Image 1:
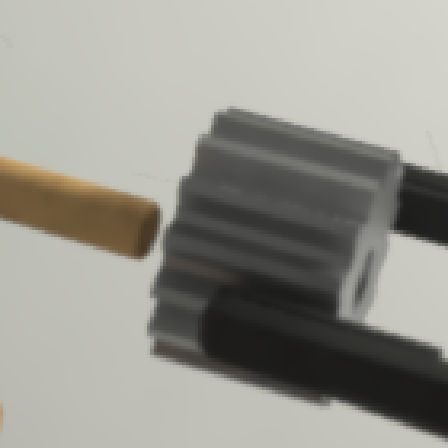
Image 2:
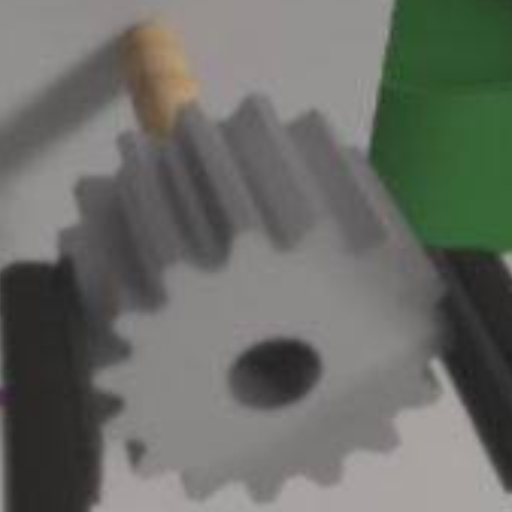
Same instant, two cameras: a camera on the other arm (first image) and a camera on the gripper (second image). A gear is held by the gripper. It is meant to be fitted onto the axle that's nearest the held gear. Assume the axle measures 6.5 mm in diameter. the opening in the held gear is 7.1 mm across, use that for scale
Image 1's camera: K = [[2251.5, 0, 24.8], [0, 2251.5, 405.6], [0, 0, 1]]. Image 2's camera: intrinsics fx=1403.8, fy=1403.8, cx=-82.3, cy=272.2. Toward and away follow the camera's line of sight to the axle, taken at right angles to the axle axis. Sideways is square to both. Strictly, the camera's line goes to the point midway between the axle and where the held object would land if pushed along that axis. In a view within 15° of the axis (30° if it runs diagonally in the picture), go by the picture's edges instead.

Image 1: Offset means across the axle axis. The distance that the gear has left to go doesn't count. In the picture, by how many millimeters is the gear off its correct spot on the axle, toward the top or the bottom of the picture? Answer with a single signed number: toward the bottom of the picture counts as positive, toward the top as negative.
-1 mm

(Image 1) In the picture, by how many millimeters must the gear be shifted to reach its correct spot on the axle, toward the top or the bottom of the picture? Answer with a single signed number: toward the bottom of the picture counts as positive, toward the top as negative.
+1 mm

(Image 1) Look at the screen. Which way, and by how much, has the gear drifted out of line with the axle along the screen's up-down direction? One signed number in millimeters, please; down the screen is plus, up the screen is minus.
-1 mm

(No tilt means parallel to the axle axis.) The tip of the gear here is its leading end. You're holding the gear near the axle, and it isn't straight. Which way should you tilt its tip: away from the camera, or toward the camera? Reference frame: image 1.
away

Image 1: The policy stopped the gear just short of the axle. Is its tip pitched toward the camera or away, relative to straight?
Its tip is pitched toward the camera.

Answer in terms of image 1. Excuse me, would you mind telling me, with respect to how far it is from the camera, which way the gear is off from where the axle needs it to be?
Too near the camera
